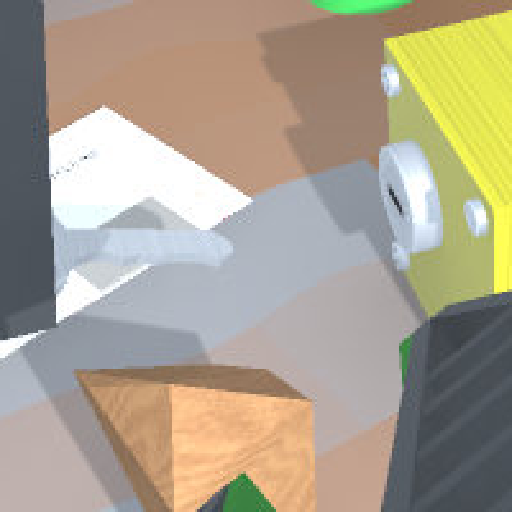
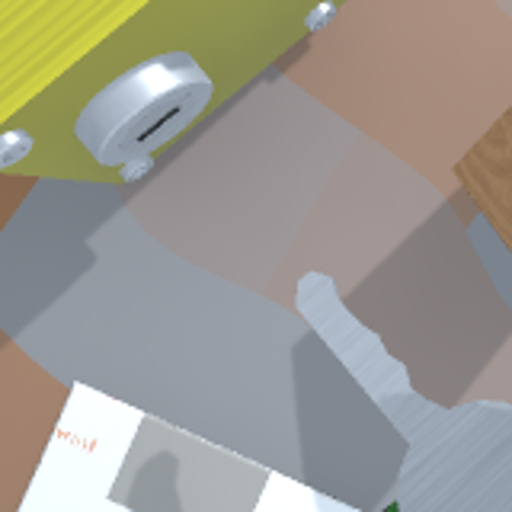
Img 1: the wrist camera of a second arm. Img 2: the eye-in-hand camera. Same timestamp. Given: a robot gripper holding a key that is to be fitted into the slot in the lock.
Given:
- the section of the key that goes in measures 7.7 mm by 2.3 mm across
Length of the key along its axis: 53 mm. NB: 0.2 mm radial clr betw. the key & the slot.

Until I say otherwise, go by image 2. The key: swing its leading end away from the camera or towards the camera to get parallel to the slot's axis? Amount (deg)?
towards, 22°
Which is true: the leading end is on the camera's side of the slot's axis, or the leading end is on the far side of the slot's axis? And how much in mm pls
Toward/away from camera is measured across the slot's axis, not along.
camera's side, 0.9 mm
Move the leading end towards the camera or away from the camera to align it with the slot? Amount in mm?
away, 0.9 mm
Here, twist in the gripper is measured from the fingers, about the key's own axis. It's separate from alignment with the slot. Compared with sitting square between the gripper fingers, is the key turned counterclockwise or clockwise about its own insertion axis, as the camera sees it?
Clockwise
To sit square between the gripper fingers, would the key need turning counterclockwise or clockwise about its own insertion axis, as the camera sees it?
Counterclockwise
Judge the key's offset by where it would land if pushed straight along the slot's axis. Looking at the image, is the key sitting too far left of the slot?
No
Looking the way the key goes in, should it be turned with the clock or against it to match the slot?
Against it
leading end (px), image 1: (229, 250)
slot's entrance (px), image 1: (395, 200)
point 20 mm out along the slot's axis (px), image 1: (291, 226)
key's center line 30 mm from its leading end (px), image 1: (67, 250)
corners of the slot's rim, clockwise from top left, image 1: (388, 181), (402, 207), (403, 219), (388, 193)
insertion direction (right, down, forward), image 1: [0.95, -0.21, 0.24]
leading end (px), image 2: (306, 278)
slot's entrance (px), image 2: (158, 124)
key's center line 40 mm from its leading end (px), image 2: (480, 483)
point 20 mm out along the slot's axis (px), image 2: (242, 227)
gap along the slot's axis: 32.1 mm
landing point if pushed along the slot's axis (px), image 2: (171, 113)
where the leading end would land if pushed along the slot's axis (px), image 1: (400, 207)
